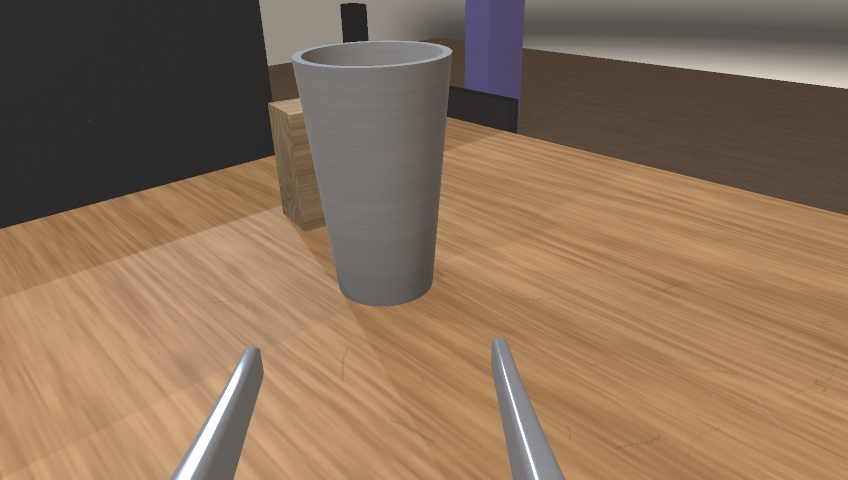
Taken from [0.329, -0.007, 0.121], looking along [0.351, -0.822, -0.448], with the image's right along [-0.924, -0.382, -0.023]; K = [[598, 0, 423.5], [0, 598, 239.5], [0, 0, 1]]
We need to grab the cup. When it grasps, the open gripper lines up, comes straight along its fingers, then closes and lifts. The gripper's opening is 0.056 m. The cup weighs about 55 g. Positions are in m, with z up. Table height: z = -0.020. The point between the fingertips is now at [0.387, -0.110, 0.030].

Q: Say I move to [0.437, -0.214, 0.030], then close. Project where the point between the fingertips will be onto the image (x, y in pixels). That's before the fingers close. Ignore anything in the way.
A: [379, 185]

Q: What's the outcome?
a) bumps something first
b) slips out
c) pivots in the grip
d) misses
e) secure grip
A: e

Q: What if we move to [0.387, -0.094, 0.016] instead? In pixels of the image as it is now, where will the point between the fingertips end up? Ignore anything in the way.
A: [349, 446]

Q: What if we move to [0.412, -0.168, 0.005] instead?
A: [391, 302]

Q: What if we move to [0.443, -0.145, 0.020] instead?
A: [274, 282]

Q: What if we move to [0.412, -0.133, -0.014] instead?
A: [347, 409]
